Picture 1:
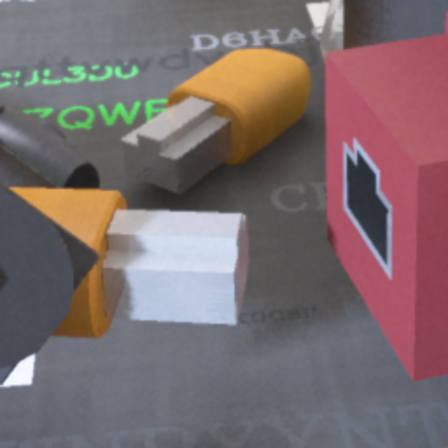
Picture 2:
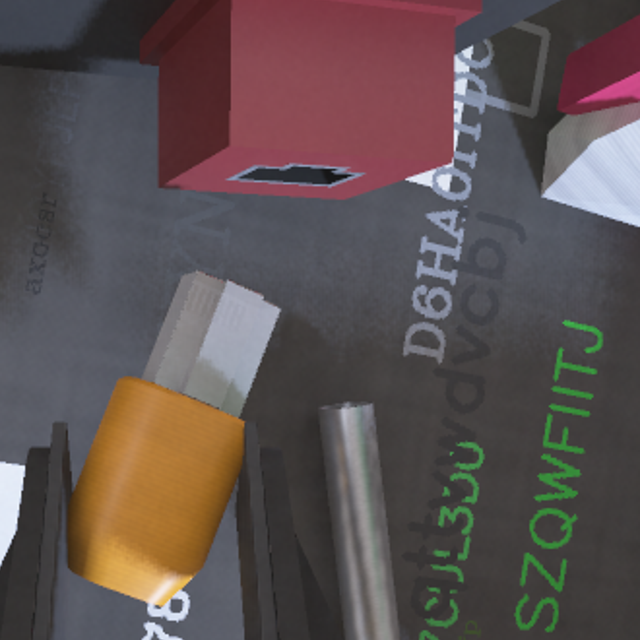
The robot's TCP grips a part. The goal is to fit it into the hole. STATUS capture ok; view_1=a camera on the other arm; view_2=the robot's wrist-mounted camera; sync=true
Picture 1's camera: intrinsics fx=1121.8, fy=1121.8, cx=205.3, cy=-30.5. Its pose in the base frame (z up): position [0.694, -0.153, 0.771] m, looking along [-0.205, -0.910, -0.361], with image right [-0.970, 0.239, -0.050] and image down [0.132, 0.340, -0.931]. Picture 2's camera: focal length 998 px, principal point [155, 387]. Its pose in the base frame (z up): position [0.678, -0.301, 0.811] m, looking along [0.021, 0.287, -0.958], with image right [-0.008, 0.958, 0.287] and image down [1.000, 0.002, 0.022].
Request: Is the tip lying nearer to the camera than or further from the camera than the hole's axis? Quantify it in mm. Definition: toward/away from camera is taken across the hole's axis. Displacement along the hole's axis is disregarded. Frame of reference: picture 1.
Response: Further, 8.7 mm
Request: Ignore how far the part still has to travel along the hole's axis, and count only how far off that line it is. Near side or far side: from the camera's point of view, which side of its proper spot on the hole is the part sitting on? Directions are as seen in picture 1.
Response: Far side
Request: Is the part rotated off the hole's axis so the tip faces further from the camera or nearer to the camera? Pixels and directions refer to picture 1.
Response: Nearer
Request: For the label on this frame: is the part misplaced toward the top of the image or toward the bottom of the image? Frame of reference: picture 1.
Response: Bottom
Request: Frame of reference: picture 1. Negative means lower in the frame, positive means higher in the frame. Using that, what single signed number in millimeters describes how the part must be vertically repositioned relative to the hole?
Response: +3.9 mm
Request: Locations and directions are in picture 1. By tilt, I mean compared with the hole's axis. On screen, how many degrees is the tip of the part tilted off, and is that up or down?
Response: 12.6°, down
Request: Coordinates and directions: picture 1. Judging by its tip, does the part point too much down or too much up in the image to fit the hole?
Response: down
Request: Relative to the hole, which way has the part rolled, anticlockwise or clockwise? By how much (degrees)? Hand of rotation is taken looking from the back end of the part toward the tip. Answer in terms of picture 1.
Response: Anticlockwise, 1.6°
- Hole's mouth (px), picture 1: [366, 207]
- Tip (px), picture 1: [243, 267]
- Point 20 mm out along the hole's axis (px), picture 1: [188, 240]
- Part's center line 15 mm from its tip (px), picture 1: [113, 262]
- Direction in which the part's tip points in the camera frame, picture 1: [0.99, 0.00, -0.15]
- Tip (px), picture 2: [231, 290]
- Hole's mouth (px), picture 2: [294, 176]
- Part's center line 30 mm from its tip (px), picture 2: [143, 515]
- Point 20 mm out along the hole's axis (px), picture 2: [292, 345]
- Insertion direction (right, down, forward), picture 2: [0.01, -1.00, -0.02]
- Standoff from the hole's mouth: 13.0 mm
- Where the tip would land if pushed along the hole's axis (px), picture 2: [232, 186]
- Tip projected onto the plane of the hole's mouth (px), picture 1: [351, 247]
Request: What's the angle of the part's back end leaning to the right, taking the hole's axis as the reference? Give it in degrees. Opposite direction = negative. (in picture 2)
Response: -20.2
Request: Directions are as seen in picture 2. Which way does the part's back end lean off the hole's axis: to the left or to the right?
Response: Left
